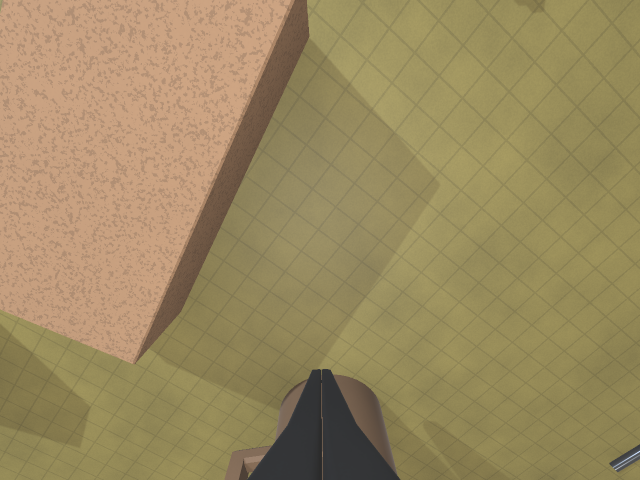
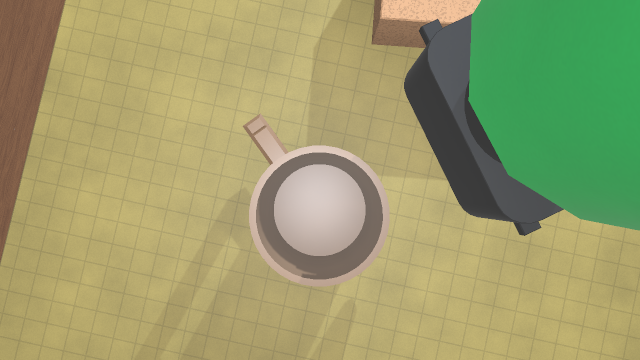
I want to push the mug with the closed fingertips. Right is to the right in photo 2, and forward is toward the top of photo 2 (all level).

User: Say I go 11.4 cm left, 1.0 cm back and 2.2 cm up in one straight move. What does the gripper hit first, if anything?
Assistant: The mug
